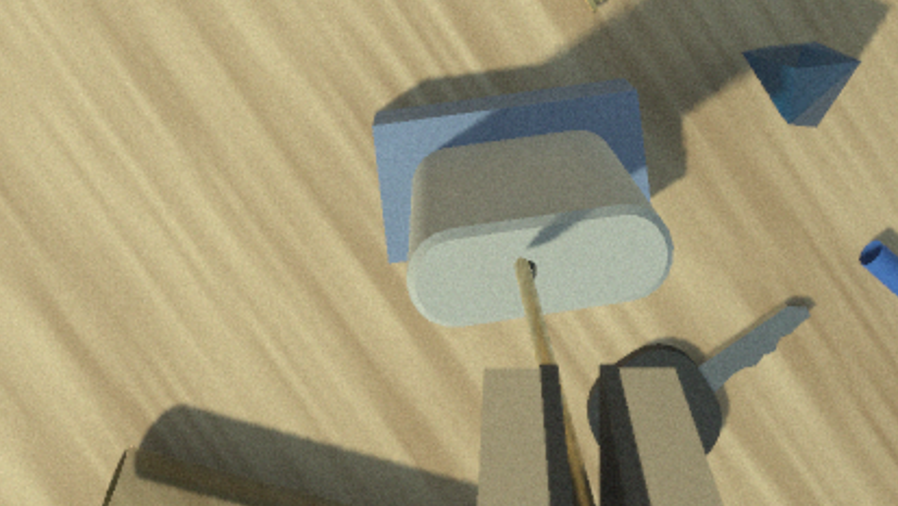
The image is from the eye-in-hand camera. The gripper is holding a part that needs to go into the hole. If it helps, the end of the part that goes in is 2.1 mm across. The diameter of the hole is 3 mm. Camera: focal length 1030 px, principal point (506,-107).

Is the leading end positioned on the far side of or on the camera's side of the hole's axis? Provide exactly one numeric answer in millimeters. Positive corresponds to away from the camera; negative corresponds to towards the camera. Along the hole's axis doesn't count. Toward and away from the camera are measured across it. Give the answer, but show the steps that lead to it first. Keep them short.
Leading end at (519,257), hole at (526,270)
Gap along the axis ≈ 1.5 mm
Pushed straight in, it lands at (518,253)
Its miss has a component of 18.6 px towards the camera
Scale that way ≈ 7.22 px/mm
Offset = 18.6 / 7.22 = 2.6 mm
So: -2.6
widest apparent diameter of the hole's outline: 22 px
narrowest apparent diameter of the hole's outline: 21 px
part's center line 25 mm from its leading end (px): (539,335)
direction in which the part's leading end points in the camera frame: [-0.07, 0.00, 1.00]
